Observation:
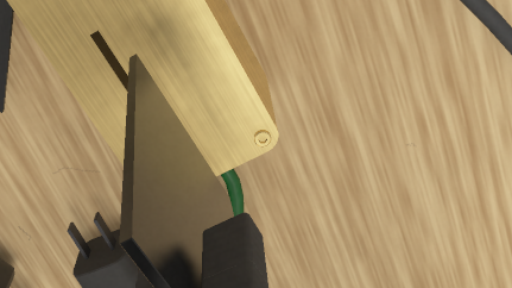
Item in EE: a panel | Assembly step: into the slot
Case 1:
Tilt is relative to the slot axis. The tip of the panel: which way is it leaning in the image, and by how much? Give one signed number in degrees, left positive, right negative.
6°

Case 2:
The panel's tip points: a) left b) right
a

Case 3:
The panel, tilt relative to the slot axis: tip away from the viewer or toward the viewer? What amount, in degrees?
Away, 1°

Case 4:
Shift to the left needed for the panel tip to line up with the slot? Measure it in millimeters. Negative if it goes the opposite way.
13.5

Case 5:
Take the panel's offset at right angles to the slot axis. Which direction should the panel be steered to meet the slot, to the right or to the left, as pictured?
It should be steered to the left.
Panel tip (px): (182, 131)
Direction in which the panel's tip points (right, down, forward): [-0.06, -0.48, 0.88]
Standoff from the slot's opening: 18.5 mm
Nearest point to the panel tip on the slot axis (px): (136, 130)
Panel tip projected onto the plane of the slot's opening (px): (185, 107)
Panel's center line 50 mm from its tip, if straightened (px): (173, 225)
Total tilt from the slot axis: 6°
